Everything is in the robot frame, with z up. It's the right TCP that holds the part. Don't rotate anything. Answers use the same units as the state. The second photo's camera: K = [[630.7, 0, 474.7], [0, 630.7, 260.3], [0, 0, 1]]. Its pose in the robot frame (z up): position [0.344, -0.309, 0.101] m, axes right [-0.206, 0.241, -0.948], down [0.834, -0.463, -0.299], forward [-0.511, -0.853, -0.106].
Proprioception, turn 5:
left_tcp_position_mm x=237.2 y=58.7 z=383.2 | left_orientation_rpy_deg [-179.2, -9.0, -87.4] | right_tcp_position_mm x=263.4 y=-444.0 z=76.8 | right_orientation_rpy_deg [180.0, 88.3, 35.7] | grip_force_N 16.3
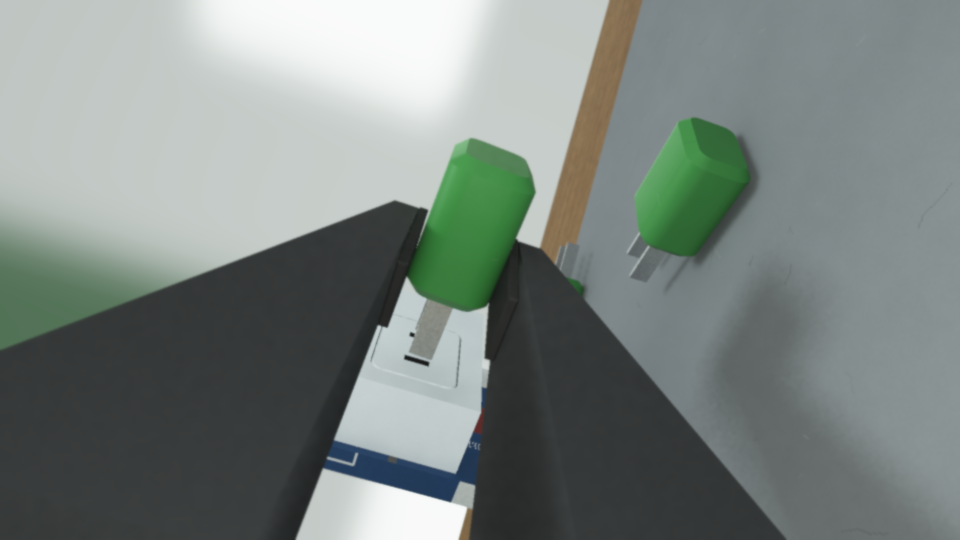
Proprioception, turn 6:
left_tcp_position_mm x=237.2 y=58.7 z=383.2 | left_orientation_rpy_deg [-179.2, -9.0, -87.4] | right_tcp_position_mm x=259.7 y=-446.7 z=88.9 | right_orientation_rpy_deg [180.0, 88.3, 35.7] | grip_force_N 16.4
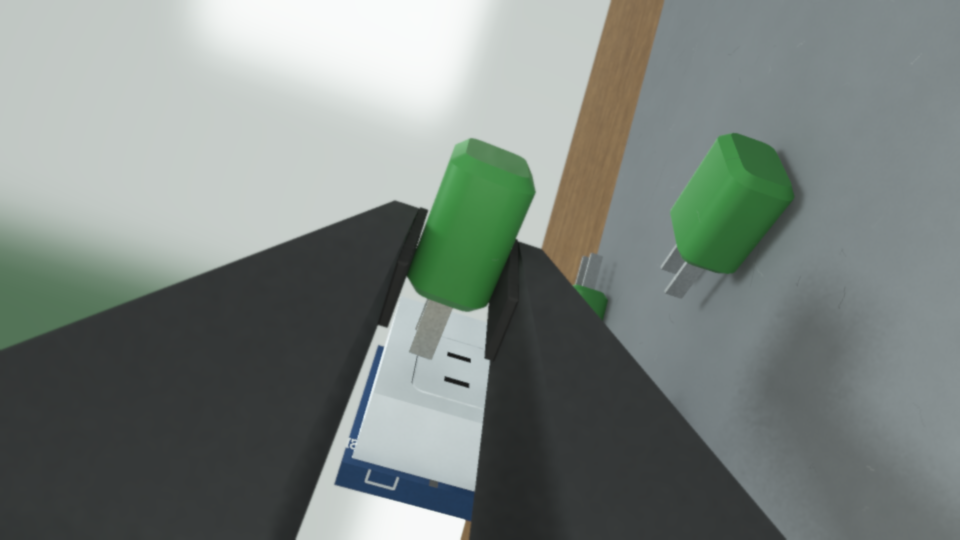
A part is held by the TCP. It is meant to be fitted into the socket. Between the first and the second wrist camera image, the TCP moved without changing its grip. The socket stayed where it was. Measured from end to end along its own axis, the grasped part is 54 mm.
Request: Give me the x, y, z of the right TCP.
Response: x=259.7 y=-446.7 z=88.9
